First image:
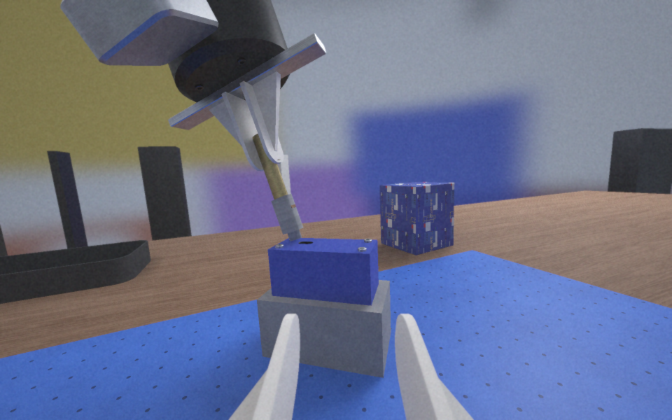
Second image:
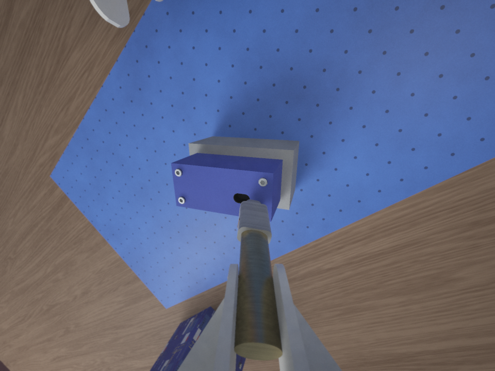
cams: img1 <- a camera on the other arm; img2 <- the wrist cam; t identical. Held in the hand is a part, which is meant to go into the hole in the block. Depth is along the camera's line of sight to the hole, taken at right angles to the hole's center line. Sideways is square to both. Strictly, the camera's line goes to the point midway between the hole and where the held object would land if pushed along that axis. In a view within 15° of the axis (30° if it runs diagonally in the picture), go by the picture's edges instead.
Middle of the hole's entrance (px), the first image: (305, 242)
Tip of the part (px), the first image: (296, 239)
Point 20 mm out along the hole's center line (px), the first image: (303, 213)
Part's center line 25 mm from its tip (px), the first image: (283, 205)
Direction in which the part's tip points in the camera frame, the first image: [0.33, 0.94, 0.03]
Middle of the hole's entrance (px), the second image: (241, 198)
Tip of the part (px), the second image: (253, 203)
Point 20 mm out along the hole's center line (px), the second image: (228, 214)
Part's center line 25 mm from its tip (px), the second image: (254, 229)
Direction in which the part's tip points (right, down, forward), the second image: [0.00, -0.38, 0.93]
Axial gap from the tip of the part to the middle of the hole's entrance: 1.8 mm
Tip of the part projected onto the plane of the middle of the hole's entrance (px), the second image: (254, 202)
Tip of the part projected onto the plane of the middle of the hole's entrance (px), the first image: (296, 241)

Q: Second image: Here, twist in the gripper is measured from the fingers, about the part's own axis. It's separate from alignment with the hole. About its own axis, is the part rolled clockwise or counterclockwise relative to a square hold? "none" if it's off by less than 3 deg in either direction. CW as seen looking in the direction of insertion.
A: Clockwise

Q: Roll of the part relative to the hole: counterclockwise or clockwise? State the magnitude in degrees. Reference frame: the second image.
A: 12 deg clockwise

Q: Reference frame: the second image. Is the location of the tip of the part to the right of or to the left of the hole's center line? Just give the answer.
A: Right

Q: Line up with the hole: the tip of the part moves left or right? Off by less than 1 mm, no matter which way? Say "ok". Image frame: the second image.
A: Left

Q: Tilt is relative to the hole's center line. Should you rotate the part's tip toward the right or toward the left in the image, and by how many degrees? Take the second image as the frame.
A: Toward the right, 16°

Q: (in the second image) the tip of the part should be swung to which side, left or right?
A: right

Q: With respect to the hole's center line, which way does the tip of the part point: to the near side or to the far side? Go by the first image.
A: Near side
